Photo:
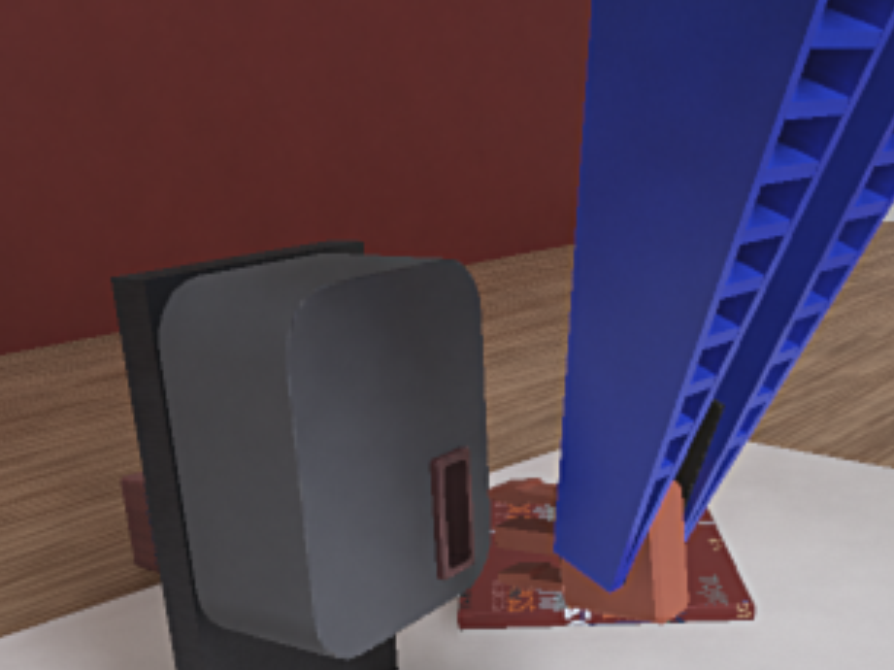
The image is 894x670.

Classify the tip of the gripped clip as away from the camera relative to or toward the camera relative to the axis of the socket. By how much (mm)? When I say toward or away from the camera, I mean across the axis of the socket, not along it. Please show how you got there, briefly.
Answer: Tip at [505, 531], socket at [457, 514]
Gap along the axis ≈ 13.6 mm
Pushed straight in, it lands at [452, 521]
Its miss has a component of 4.1 px toward the camera
Scale that way ≈ 2.61 px/mm
Offset = 4.1 / 2.61 = 1.6 mm
So: toward, 1.6 mm
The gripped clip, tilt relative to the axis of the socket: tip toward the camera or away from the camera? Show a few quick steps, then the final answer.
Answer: If it were straight, the gripped clip would be seen about 59° from end-on
It's seen about 50° from end-on
Its rear end leans 59 - 50 = 9° toward the camera, so its tip points away from the camera
So: away
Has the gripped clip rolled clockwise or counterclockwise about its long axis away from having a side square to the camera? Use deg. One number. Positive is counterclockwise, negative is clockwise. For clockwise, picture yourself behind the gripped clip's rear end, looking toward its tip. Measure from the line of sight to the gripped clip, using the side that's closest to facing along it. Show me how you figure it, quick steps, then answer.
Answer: Across its tip, its midline runs from [500, 483] to [511, 576]
Square to the camera, that would run from [512, 482] to [499, 579]
So it's rolled about 22° counterclockwise
So: +22
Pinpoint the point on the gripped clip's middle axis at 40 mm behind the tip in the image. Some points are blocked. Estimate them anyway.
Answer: [668, 553]
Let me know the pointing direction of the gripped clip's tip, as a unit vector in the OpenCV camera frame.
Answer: [-0.77, -0.15, 0.62]
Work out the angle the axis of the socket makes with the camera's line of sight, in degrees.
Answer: 56 degrees
